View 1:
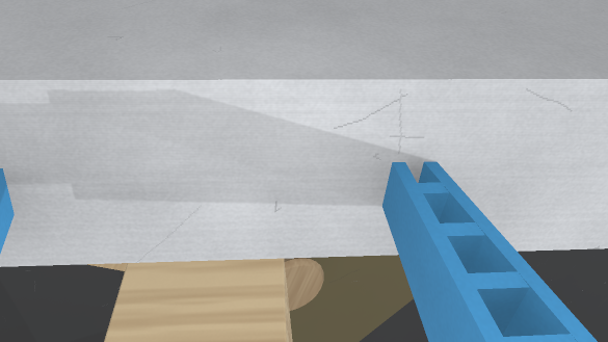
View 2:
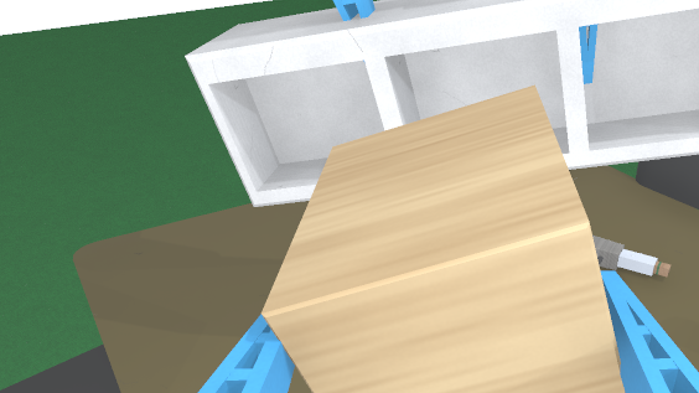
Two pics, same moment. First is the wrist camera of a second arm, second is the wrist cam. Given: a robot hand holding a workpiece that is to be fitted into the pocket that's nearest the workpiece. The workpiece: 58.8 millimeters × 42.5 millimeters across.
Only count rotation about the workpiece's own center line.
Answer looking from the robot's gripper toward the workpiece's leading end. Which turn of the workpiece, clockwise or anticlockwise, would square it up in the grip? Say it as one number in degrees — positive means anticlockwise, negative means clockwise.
-17.4
